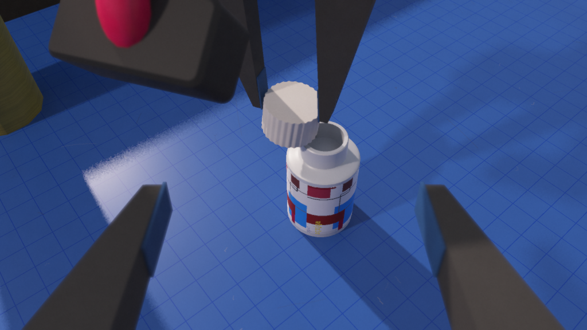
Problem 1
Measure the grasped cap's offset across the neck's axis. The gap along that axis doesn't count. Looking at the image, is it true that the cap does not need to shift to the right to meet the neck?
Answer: No

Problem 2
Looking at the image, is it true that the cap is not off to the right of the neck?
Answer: Yes

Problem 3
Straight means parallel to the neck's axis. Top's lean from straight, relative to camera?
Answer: 3° toward the camera.

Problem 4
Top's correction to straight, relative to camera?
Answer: 3° away from the camera.

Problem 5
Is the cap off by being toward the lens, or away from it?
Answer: Away from the lens, 3.2 mm.

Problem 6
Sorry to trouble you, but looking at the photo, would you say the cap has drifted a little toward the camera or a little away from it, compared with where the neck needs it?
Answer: away

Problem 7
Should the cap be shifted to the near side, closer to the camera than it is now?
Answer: Yes

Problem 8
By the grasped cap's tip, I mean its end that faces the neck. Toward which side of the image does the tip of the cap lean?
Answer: Left

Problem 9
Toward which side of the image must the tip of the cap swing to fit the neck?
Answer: Right
